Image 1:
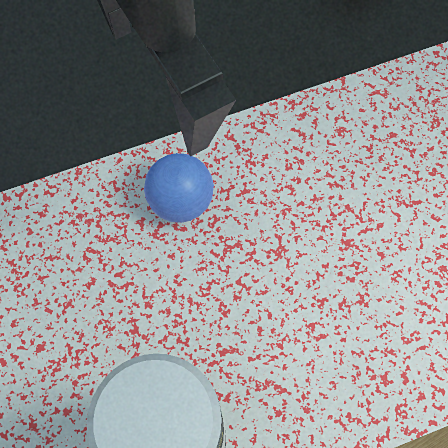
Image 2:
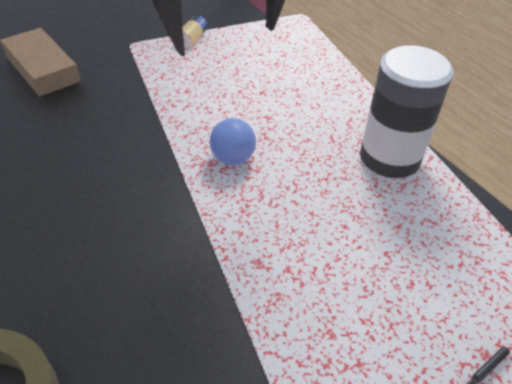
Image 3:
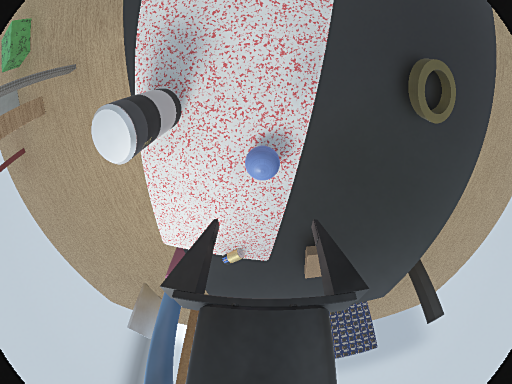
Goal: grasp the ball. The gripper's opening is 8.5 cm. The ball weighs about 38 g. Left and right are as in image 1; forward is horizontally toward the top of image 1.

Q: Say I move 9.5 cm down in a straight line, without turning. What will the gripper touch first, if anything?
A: Nothing
